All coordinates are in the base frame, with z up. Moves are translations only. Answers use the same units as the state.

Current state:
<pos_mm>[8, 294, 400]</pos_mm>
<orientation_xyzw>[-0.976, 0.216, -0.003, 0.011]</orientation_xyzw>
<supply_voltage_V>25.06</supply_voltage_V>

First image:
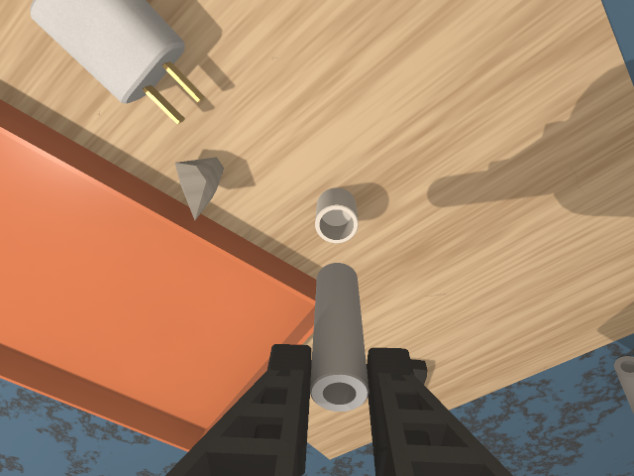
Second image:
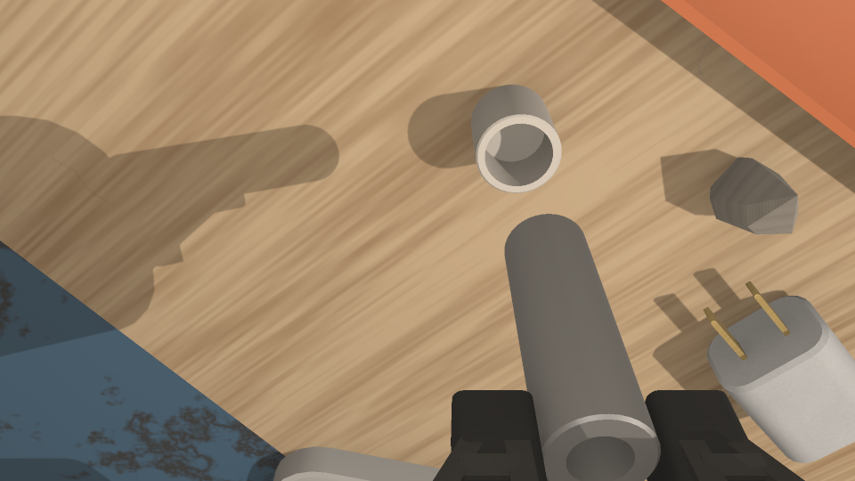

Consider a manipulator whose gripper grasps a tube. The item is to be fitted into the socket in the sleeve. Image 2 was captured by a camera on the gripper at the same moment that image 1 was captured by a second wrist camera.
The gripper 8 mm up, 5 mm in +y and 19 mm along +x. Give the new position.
[27, 299, 408]
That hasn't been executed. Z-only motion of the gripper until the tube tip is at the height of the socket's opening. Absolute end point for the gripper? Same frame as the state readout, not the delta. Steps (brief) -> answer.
Now at [8, 294, 400]
Move by [0, 0, -40]
x: 8 + 0 = 8
y: 294 + 0 = 294
z: 400 - 40 = 360
Answer: [8, 294, 360]
